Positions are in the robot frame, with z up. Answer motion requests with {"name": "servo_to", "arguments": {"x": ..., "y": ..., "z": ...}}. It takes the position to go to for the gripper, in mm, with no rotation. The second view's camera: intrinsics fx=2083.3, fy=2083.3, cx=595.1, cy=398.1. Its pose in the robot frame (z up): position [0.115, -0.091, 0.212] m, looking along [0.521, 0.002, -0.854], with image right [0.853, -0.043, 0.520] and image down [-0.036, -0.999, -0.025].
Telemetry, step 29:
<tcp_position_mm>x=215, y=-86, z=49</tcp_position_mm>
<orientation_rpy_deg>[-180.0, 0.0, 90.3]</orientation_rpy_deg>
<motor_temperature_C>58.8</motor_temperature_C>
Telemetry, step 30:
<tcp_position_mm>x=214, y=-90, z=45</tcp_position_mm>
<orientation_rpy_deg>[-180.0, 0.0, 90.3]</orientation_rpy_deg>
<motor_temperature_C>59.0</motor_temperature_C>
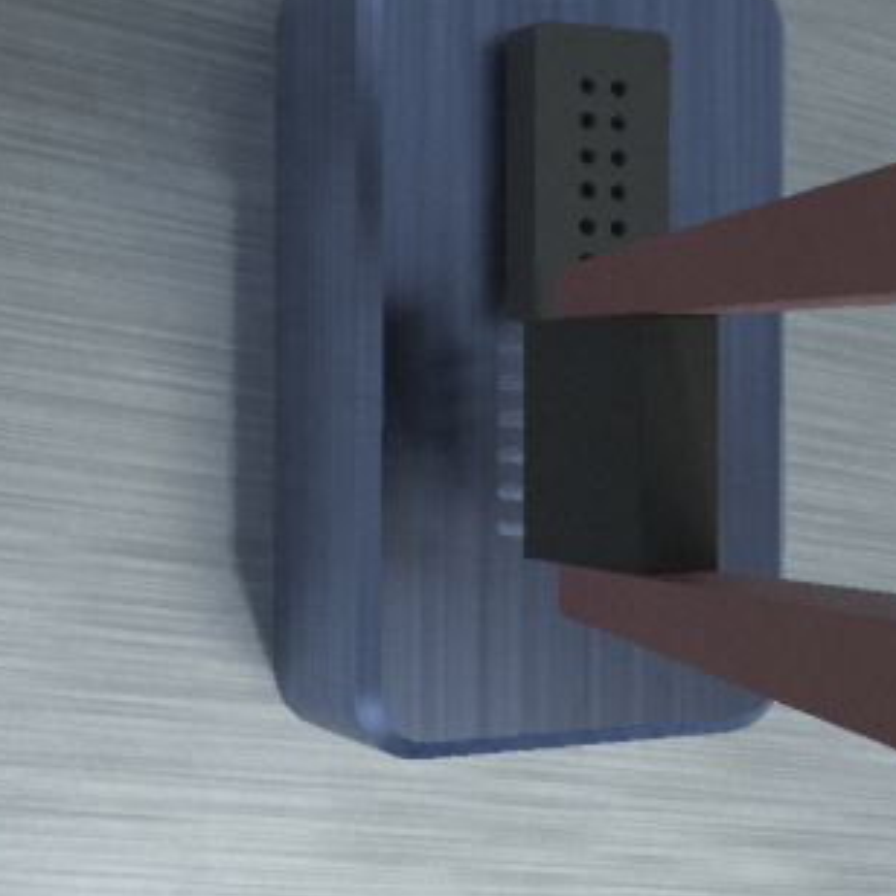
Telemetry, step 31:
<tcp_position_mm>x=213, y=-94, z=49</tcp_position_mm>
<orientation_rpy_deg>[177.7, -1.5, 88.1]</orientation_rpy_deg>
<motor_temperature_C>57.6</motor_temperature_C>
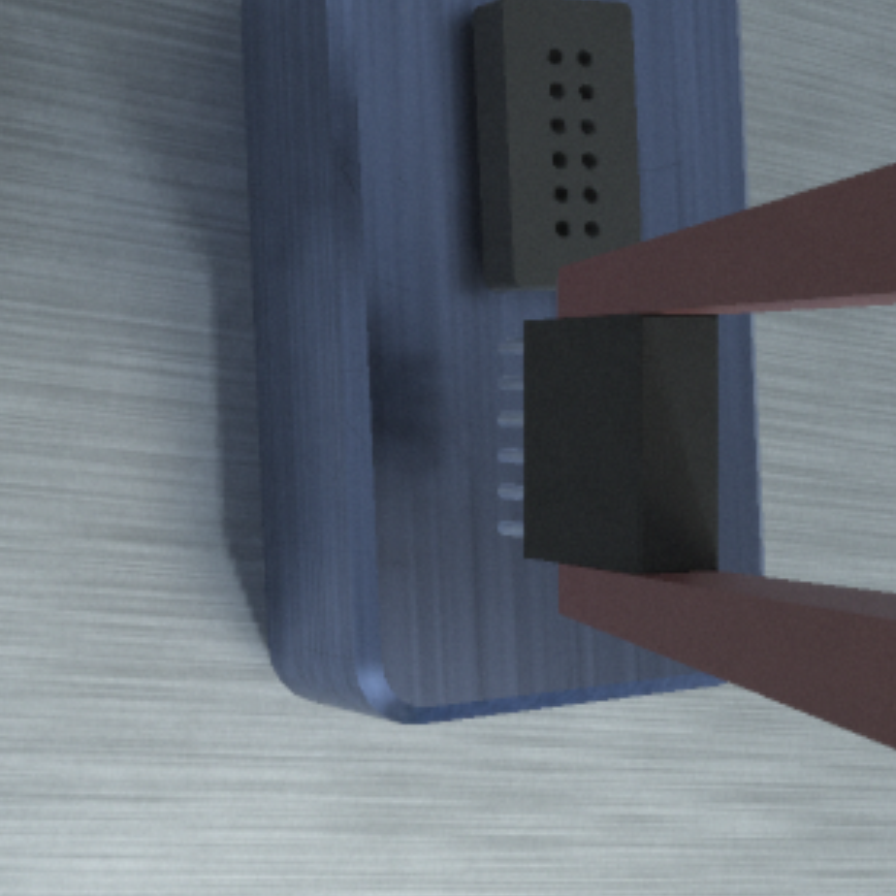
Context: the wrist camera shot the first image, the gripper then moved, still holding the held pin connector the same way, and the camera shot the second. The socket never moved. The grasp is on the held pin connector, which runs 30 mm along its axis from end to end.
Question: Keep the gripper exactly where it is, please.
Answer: {"name": "servo_to", "arguments": {"x": 213, "y": -94, "z": 49}}
